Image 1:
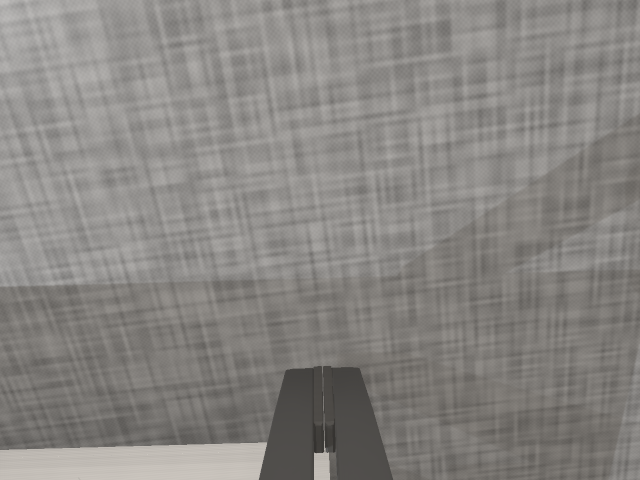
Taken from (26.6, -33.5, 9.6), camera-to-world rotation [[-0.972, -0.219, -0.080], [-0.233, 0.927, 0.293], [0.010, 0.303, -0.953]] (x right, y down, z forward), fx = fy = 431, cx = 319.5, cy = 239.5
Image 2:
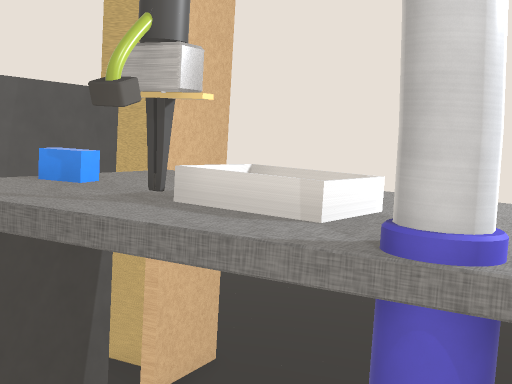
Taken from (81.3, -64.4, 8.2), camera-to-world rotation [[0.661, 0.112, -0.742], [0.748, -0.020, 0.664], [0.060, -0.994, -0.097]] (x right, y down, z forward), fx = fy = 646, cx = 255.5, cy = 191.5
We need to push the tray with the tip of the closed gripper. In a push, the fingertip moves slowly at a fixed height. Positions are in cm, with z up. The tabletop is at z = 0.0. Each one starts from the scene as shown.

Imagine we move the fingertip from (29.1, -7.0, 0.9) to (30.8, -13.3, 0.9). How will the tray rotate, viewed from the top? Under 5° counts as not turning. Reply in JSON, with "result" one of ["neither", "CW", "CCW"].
{"result": "neither"}

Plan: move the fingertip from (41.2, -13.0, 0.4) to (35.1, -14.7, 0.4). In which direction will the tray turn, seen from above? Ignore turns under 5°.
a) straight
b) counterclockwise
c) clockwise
a

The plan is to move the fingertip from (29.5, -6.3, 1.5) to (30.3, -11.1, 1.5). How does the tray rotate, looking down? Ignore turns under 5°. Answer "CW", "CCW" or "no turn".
no turn

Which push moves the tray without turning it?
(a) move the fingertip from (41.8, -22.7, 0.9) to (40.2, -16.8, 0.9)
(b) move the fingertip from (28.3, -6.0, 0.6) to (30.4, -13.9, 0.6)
(b)

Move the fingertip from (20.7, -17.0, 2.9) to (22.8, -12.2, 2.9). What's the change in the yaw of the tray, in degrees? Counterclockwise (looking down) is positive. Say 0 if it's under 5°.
-17

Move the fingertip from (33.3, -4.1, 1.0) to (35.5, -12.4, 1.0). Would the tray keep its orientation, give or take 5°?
No.

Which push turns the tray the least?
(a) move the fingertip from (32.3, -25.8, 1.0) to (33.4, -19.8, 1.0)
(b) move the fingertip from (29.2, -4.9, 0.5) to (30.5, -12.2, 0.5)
(b)

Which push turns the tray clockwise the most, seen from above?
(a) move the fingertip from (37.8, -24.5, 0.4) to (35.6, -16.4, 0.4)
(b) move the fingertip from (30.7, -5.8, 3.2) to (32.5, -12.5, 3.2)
(b)

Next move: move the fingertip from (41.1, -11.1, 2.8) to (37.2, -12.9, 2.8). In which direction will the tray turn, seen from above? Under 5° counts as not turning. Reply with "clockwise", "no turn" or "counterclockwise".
no turn
